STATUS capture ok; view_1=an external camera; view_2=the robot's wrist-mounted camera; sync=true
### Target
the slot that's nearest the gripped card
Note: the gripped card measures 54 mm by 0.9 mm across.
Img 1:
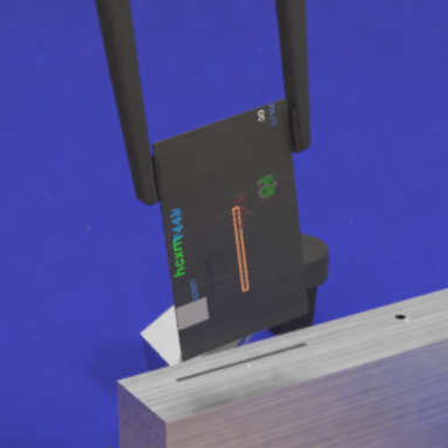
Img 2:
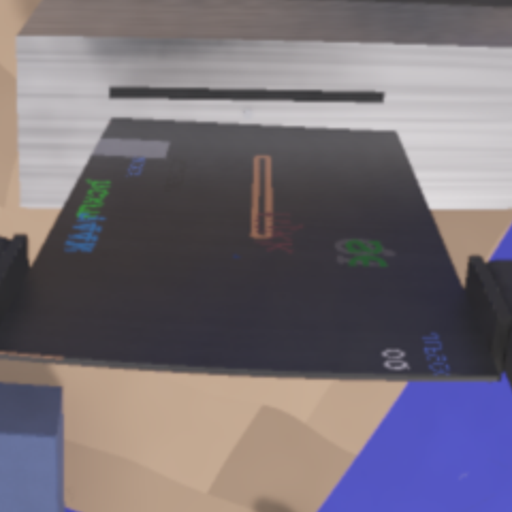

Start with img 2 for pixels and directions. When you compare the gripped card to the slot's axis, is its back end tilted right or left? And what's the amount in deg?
Left, 6 degrees
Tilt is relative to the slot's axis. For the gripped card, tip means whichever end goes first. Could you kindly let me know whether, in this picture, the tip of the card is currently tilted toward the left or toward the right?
The tip is tilted toward the right.
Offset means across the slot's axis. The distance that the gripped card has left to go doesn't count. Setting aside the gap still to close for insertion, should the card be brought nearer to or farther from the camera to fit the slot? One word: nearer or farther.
nearer
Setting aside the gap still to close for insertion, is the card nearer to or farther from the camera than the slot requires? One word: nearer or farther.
farther
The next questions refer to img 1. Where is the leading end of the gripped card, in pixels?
(246, 336)
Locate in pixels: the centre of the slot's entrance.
(242, 361)
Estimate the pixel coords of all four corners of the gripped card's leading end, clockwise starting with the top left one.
(185, 360), (304, 312), (305, 313), (186, 361)
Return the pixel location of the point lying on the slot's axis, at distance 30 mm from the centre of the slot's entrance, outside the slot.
(241, 287)
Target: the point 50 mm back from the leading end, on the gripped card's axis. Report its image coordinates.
(231, 213)
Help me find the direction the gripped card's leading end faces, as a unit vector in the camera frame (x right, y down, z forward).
[0.12, 0.91, 0.40]
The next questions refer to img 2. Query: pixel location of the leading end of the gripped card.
(254, 125)
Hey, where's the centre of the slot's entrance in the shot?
(248, 94)
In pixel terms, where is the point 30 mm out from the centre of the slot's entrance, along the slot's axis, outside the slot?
(266, 141)
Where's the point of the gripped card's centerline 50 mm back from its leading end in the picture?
(248, 233)
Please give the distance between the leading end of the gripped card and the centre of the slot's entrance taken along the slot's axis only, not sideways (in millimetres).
12 mm
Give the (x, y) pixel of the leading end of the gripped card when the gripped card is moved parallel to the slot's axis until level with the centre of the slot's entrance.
(248, 108)
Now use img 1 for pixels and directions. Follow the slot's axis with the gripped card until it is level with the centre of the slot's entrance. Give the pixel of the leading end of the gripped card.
(246, 364)
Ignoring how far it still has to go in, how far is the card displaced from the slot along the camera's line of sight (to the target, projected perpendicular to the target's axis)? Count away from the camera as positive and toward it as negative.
-2 mm
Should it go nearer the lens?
No
